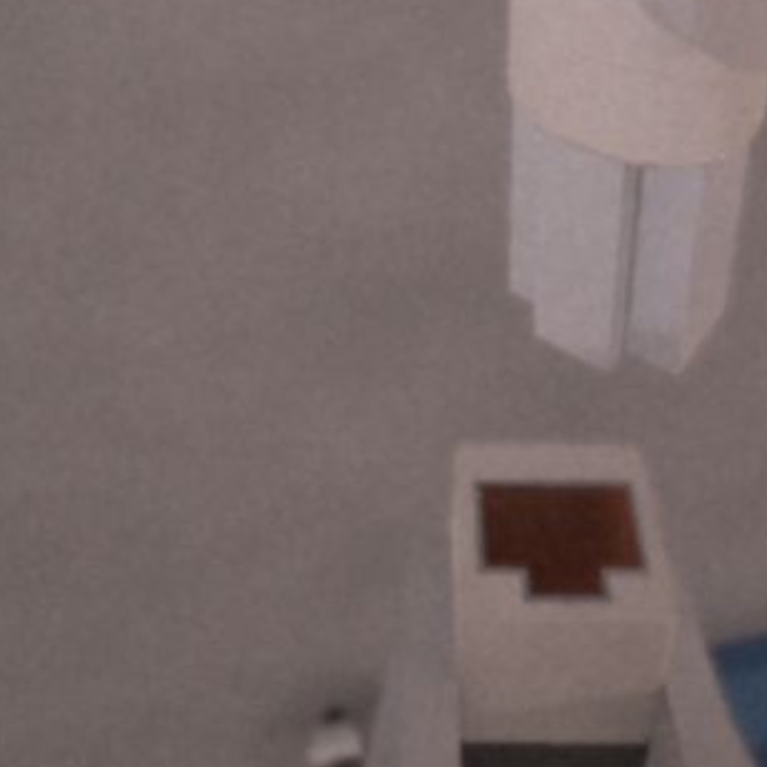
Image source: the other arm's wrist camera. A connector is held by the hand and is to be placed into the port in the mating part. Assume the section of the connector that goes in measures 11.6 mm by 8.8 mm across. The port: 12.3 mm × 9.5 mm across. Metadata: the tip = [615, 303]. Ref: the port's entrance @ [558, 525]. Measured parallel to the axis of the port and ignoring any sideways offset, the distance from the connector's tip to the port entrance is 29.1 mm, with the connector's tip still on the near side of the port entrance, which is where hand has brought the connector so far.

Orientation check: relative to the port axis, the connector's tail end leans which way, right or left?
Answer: left
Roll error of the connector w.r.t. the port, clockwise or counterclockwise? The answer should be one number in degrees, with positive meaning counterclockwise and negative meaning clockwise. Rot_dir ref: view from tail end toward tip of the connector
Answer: -38
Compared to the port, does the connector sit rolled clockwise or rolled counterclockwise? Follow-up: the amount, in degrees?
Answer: clockwise, 38 degrees
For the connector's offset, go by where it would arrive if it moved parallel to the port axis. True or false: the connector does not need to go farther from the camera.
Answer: False
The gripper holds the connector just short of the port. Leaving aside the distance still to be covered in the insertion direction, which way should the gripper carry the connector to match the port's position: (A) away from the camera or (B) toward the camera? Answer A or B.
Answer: A
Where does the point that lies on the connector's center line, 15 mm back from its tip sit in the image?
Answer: [632, 102]
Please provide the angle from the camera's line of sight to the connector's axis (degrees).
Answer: 47 degrees
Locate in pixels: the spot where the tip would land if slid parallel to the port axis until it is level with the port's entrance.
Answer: [577, 592]
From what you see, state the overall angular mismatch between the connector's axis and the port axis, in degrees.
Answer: 2 degrees
